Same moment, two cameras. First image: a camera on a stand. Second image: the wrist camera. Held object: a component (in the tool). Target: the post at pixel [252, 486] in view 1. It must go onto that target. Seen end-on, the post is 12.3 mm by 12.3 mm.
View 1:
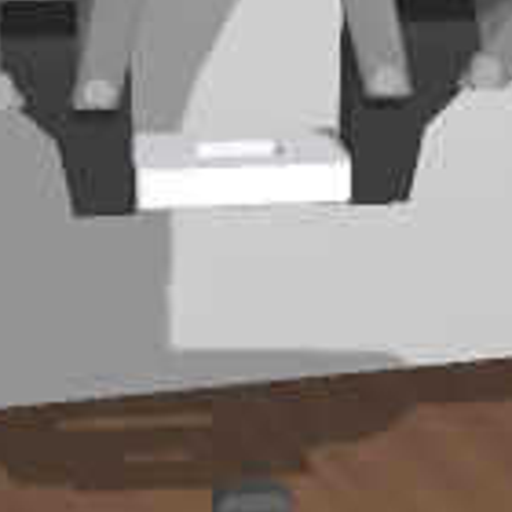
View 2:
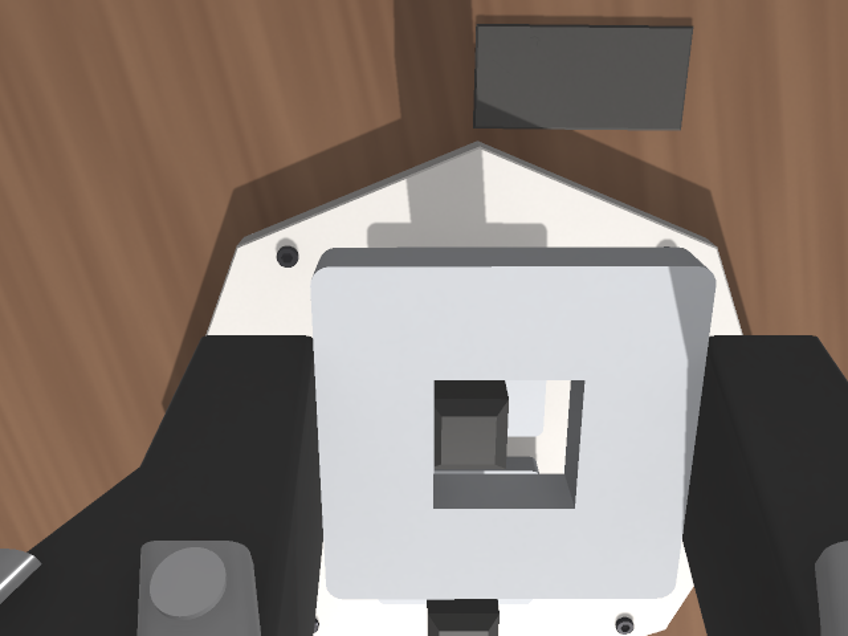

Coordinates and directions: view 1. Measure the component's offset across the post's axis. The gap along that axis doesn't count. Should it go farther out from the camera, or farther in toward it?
Farther in toward the camera, 26 mm.
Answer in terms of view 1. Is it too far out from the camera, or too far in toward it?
Too far out from the camera, 26 mm.
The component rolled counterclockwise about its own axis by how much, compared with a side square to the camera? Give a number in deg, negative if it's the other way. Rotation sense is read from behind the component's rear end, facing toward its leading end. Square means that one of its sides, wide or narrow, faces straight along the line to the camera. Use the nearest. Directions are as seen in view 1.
2.6
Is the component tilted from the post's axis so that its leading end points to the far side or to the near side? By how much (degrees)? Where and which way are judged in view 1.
0.2° to the near side
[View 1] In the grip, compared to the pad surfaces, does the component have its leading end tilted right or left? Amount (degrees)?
0.2° left
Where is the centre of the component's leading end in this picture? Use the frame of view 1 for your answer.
(239,186)
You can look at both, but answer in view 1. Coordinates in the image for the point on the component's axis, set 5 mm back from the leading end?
(238,154)
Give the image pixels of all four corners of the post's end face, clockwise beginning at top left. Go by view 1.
(224,480), (277,478), (280,493), (226,495)
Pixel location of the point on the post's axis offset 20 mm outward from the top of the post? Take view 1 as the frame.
(249,360)
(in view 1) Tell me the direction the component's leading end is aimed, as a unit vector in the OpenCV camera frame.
[0.03, 0.92, 0.40]
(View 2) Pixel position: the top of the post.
(468,441)
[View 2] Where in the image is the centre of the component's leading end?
(500,414)
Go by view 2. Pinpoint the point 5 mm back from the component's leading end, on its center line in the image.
(505,441)
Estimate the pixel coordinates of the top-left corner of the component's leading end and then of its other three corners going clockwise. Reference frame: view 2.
(317,246), (695,246), (657,559), (332,559)
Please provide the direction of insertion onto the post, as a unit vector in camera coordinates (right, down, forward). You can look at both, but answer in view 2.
[0.00, -0.36, 0.93]
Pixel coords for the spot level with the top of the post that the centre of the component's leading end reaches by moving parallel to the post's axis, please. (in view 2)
(475,277)
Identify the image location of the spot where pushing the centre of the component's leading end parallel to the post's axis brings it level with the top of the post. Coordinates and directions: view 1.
(246,440)
